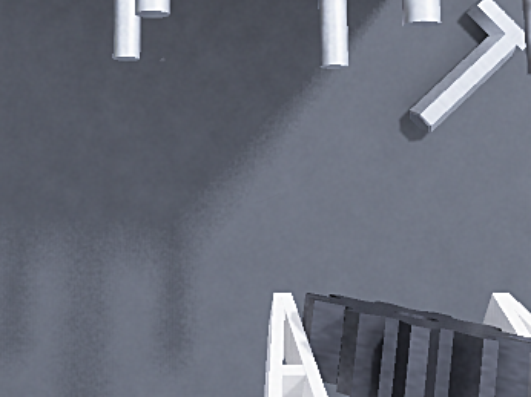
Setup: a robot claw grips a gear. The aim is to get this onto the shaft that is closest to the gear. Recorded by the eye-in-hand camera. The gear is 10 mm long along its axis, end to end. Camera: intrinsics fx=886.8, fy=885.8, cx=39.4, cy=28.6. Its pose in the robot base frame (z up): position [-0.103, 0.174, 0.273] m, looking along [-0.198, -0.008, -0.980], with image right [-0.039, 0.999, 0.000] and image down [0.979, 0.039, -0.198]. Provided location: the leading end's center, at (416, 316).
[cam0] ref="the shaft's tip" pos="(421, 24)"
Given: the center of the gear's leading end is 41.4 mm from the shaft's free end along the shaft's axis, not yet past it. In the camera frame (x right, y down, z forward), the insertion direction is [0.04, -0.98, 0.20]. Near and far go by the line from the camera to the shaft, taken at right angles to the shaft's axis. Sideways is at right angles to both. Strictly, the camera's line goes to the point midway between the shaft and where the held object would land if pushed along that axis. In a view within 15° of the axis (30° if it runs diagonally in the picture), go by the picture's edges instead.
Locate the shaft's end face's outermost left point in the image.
(403, 25)
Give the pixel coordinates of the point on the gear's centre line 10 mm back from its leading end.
(408, 391)
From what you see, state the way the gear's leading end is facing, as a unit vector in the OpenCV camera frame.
[0.17, -0.97, 0.16]
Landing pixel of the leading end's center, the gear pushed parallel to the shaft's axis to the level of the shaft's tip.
(403, 24)
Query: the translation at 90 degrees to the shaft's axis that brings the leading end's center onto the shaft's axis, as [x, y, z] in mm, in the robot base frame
[0.0, 2.5, 0.4]
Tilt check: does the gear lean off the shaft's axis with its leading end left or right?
Right
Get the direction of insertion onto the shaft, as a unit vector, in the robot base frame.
[-1.00, 0.00, 0.00]
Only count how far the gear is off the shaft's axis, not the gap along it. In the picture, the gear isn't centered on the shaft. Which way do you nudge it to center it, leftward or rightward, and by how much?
Rightward, 2 mm
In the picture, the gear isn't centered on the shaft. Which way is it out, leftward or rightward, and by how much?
Leftward, 2 mm
